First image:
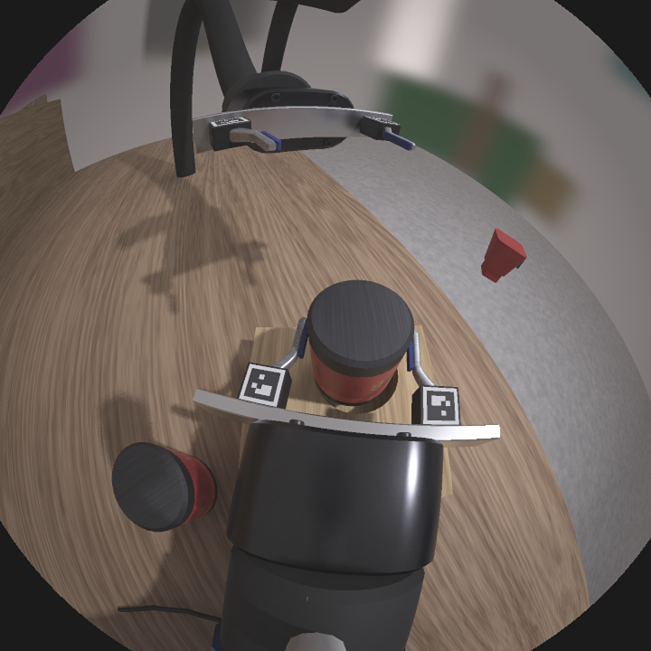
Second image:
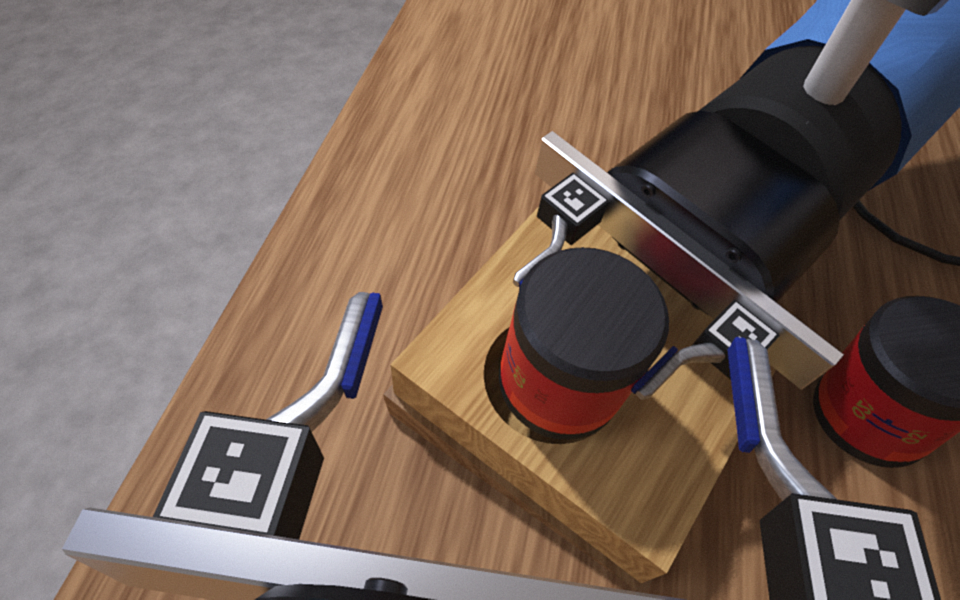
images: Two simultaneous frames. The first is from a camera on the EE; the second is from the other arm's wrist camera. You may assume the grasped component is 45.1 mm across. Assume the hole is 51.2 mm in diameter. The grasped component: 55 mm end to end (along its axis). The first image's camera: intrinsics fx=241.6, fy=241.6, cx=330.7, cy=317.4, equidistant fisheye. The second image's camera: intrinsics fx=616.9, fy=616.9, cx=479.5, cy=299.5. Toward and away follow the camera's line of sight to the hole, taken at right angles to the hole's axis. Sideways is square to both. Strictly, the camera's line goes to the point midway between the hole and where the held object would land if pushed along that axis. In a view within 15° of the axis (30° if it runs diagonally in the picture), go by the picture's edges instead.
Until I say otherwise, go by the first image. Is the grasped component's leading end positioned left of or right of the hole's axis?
left
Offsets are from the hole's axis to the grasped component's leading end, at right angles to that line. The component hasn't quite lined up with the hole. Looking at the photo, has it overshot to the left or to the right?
It has overshot to the left.
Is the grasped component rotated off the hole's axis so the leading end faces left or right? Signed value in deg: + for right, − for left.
0
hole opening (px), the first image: [356, 372]
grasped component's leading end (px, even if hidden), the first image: [351, 370]
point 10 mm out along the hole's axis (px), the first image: [358, 365]
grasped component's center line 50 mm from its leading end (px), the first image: [361, 321]
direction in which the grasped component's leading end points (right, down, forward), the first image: [-0.01, 0.60, 0.80]
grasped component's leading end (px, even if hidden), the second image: [559, 381]
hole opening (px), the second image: [552, 376]
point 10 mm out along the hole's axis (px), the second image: [557, 365]
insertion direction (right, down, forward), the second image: [-0.08, 0.51, 0.85]
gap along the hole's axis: 1.2 mm
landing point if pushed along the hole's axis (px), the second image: [559, 382]
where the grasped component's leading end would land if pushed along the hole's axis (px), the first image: [351, 371]
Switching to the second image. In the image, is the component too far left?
No
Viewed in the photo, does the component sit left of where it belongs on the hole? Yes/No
No
